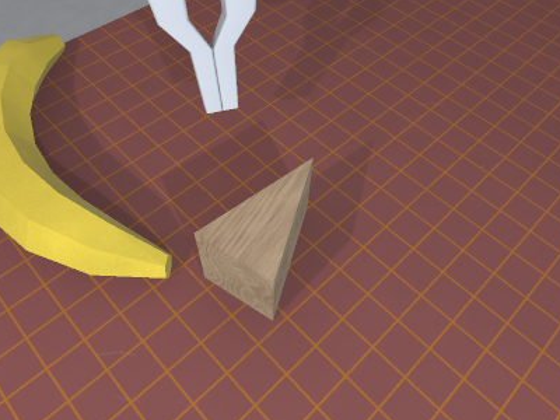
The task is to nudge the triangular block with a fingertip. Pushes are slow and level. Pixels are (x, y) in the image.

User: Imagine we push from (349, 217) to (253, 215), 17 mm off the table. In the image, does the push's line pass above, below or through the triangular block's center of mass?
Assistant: Above it

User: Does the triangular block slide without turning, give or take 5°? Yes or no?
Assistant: No
